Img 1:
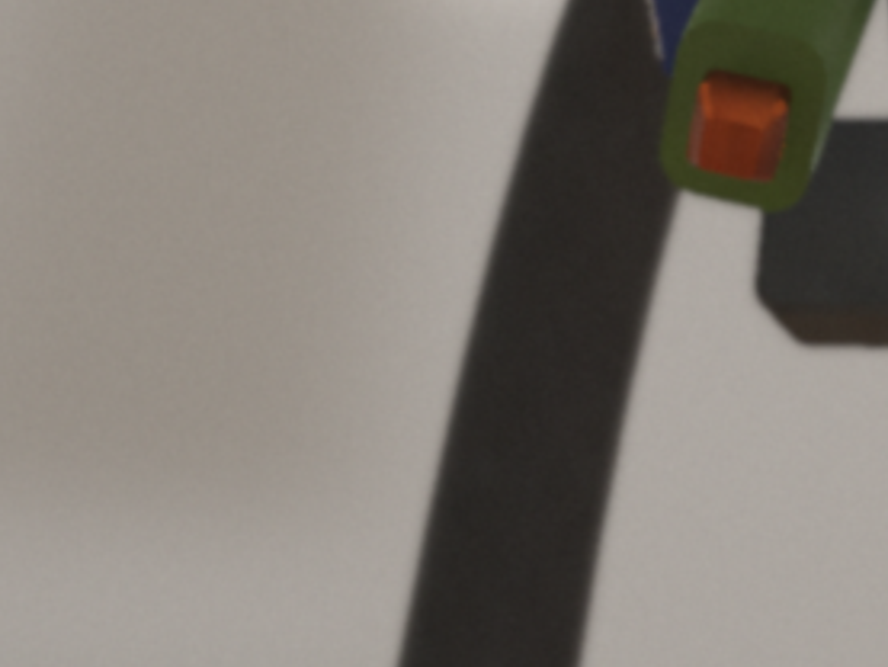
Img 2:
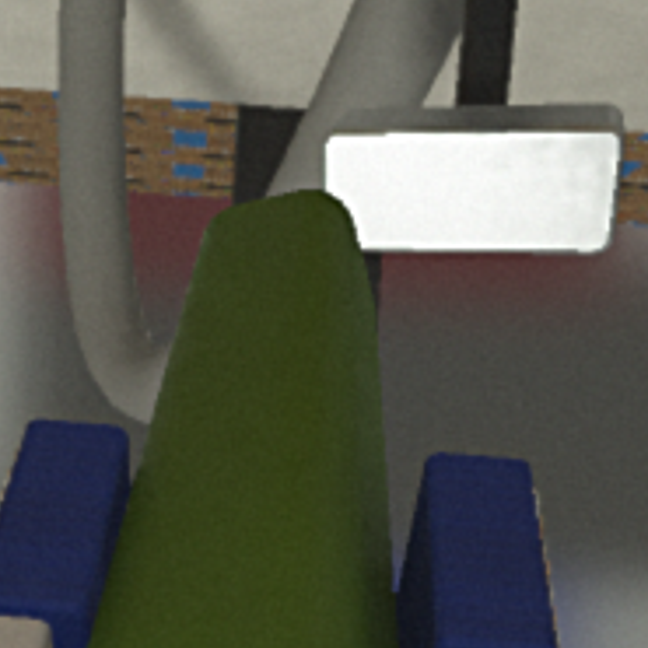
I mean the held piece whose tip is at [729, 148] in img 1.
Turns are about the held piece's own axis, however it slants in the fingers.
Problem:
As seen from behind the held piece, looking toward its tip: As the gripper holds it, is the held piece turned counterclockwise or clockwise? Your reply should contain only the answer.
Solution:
counterclockwise

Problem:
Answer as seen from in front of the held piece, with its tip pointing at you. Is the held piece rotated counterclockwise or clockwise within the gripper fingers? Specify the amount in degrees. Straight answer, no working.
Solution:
clockwise, 19 degrees

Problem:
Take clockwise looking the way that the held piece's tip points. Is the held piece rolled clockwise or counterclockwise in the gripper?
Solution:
counterclockwise

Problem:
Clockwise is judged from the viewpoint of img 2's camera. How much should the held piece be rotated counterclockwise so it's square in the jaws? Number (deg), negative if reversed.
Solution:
-19

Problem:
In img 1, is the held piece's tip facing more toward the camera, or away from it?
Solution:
toward
